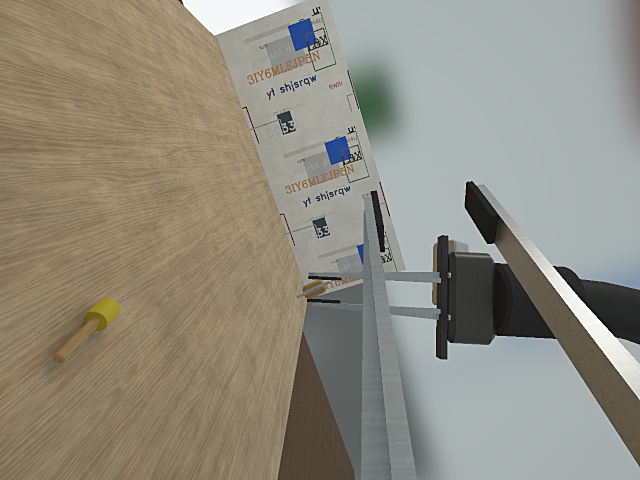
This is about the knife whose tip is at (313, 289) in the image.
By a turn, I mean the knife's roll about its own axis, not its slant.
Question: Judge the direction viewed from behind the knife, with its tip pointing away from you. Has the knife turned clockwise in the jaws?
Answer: yes
